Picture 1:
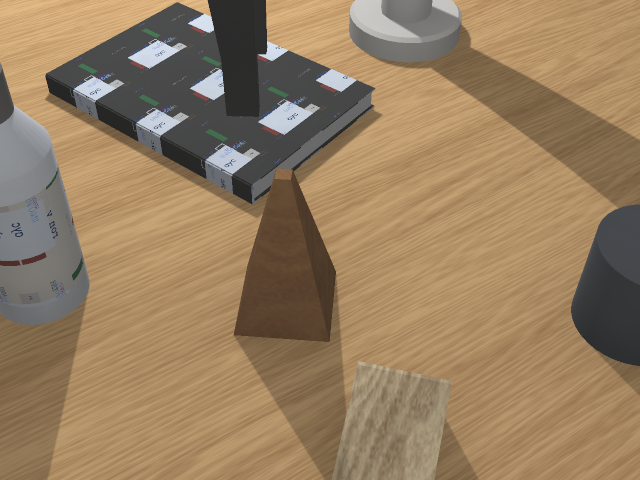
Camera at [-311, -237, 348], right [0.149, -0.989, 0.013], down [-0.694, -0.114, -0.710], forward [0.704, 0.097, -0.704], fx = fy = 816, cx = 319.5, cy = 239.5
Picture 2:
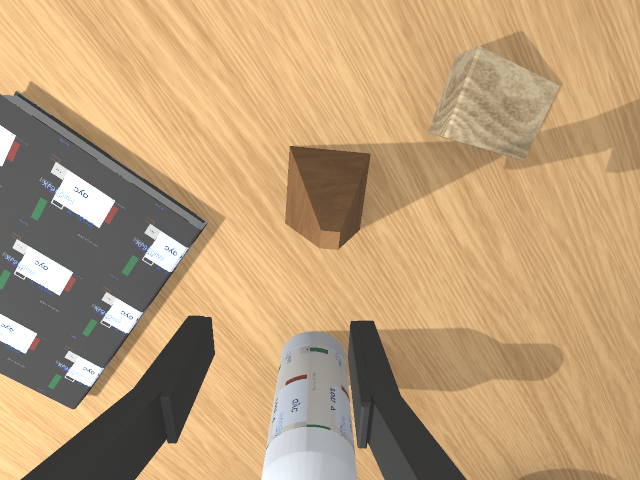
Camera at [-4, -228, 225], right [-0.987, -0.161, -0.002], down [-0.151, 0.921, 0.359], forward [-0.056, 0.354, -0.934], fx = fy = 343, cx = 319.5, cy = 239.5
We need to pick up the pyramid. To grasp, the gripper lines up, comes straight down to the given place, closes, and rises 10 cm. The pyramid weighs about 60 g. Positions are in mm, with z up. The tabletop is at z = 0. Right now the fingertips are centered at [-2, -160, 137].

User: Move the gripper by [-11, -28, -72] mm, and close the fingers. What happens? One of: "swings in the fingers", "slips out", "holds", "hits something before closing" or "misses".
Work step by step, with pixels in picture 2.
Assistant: Open fingertips: [283, 196] and [371, 199]
Their height above the table: 65 mm
Way in: clear.
The fingers overlap it by 29 mm from their tips.
Width at the pads: 21 mm
Once gripped, the pads press on it about 15° from head-on.
Weight: about 60 g
Center of mass: [326, 199], 7 mm horizontally from the middle of where it's gripped
The pads can hold that.
Answer: holds

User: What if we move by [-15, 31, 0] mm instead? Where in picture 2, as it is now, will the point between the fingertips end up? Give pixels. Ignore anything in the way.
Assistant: [313, 417]

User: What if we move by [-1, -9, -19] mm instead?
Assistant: [291, 284]
